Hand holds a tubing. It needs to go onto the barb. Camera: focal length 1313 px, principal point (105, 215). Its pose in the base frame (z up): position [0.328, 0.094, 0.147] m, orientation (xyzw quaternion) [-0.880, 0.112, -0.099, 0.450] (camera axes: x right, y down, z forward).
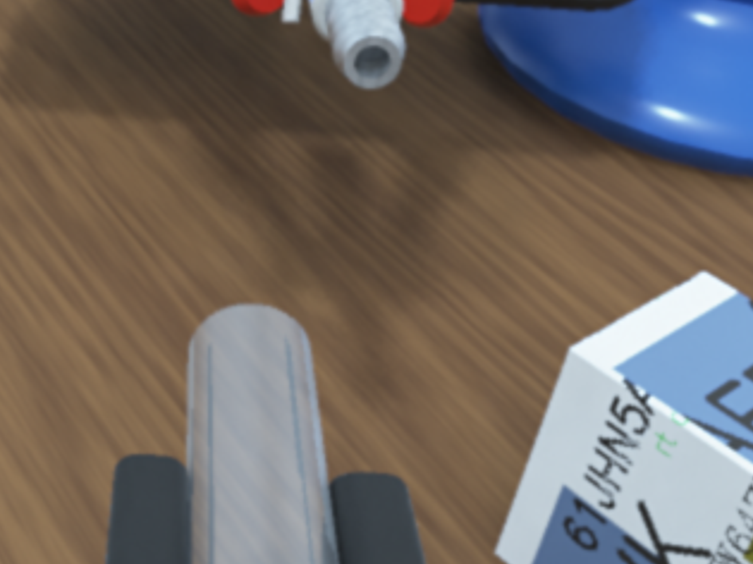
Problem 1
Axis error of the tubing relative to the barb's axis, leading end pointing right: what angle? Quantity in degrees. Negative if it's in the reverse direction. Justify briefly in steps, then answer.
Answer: Leading end at (249, 354)
20 mm back along its center line: (256, 483)
If it were straight, that would be at (255, 489)
The difference has a component of 2.1 px right
At about 11.67 px/mm, that's 2.1 / 11.67 = 0.2 mm
Its back end leans asin(0.2 / 20) = 1° that way, so its leading end points left
Answer: -1
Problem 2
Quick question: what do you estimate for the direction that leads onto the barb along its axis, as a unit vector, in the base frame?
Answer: [0.36, 0.93, -0.10]
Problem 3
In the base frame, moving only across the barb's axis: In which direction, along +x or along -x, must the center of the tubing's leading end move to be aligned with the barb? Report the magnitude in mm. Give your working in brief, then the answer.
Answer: Move right ≈ 16.7 mm, along [0.91, -0.32, 0.28]
Move farther from the camera ≈ -18.0 mm, along [0.23, -0.19, -0.96]
x: 16.7 × 0.91 + -18.0 × 0.23 = 11.1 mm
Answer: +x, 11.1 mm
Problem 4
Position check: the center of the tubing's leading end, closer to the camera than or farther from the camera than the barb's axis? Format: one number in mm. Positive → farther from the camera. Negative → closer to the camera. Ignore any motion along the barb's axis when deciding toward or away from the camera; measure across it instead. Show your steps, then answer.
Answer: Leading end at (249, 354), barb at (372, 62)
Gap along the axis ≈ 25.2 mm
Pushed straight on, it lands at (243, 228)
Its miss has a component of 144.4 px farther from the camera
Scale that way ≈ 8.0 px/mm
Offset = 144.4 / 8.0 = 18.0 mm
Answer: +18.0
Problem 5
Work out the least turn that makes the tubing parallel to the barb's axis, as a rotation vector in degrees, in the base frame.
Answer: [2, -1, 0]
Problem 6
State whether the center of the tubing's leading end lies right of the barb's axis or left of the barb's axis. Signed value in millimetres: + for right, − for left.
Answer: -16.7
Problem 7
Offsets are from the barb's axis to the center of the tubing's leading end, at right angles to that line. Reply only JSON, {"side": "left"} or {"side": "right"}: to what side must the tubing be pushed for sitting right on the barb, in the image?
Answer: {"side": "right"}
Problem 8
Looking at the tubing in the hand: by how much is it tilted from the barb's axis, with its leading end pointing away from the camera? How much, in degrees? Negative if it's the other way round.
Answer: +2
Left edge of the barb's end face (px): (343, 66)
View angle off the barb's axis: 24 degrees
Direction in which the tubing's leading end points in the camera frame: [0.07, -0.46, 0.89]
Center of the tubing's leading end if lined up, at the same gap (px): (402, 170)
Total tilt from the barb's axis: 2 degrees
